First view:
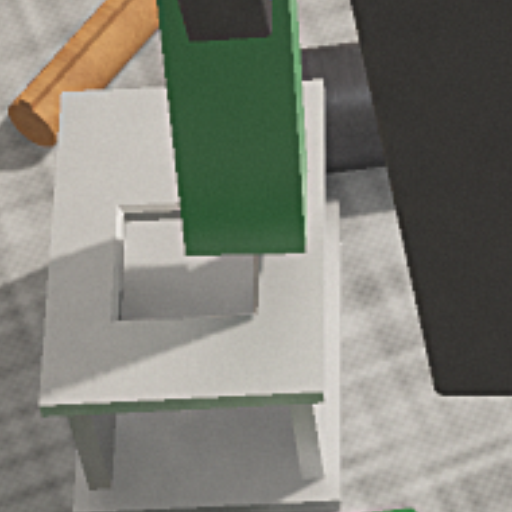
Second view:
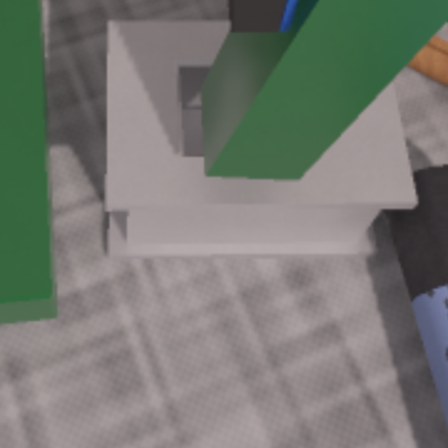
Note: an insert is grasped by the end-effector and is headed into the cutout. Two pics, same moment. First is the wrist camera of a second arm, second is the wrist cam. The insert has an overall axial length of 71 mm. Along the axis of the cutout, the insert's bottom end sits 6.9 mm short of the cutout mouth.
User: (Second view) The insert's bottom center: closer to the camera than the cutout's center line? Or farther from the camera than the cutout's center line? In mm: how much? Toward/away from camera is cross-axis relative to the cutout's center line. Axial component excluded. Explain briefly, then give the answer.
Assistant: The second view: bottom at (247, 135), cutout at (231, 106)
The first view: bottom at (247, 216), cutout at (186, 259)
Let g be the gap along the axis, d the offset away from the second view's camera, and s the offset to the right in the second view
s ≈ 3.8 mm
In the second view it looks -3.8 mm out along the axis: 0.47 g + 0.88 d - 0.02 s = -3.8
In the first view it looks 8.7 mm across the axis (right is positive): -0.88 d + 0.48 s = 8.7
Solving: g = 6.7 mm, d = -7.8 mm
Final answer: 7.8 mm closer
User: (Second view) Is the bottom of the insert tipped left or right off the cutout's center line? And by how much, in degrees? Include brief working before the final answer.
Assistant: Bottom at (247, 135)
30 mm back along its center line: (308, 46)
If it were straight, that would be at (275, 36)
The difference has a component of 34.8 px right
At about 7.77 px/mm, that's 34.8 / 7.77 = 4.5 mm
Its back end leans asin(4.5 / 30) = 9° that way, so its bottom points left
Final answer: 9° left
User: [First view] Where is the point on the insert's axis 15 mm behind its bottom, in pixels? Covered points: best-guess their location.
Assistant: (240, 128)
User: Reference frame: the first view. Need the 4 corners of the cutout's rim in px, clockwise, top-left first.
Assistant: (122, 209), (254, 203), (252, 310), (116, 317)
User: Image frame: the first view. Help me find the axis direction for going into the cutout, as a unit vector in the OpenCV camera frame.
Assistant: [0.01, 0.57, 0.82]
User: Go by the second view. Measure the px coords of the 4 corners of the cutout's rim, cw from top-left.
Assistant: (179, 63), (275, 63), (285, 152), (183, 152)
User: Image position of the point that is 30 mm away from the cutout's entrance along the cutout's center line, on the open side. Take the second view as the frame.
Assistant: (253, 10)
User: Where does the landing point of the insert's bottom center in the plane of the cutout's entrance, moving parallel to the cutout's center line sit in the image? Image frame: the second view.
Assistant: (242, 152)
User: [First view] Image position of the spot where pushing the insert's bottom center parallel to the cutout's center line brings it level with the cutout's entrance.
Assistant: (253, 248)
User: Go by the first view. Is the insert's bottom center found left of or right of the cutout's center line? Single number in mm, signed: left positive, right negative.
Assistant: -8.7
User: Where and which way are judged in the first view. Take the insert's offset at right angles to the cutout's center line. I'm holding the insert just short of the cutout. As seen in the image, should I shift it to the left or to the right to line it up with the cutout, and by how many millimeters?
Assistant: To the left, 8.7 mm
